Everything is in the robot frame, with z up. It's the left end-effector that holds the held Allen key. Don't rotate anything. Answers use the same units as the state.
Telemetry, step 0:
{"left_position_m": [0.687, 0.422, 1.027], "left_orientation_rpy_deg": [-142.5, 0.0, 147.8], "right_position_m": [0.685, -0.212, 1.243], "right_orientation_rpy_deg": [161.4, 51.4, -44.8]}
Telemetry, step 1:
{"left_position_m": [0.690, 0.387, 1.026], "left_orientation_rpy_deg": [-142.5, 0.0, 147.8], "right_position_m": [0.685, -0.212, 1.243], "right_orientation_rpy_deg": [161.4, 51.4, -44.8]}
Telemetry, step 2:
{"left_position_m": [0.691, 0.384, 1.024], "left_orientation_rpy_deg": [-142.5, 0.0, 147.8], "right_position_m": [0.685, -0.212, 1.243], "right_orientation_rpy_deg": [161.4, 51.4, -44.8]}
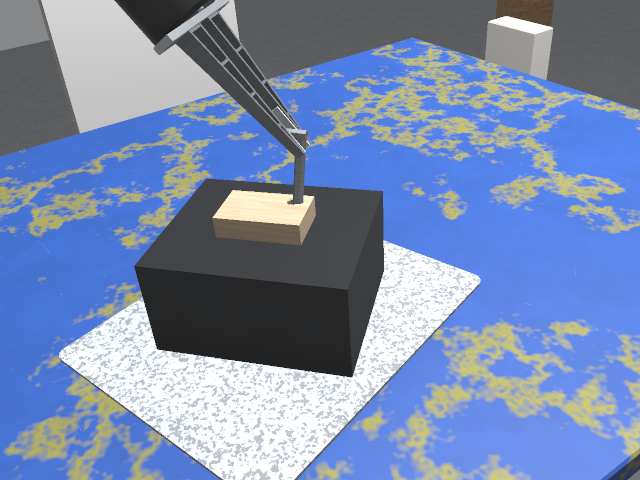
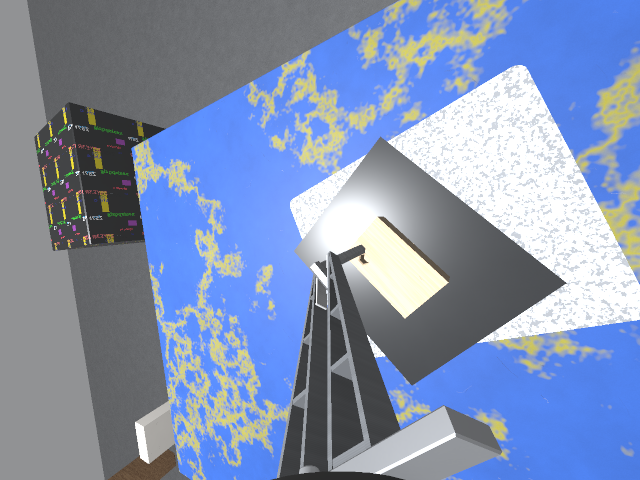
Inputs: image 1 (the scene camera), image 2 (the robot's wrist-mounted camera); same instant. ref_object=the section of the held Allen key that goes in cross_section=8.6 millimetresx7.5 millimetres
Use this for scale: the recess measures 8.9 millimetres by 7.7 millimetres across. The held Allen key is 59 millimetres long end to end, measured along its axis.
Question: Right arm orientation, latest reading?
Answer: [161.4, 51.4, -44.8]
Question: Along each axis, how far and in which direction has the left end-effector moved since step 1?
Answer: [0.001, -0.003, -0.002]
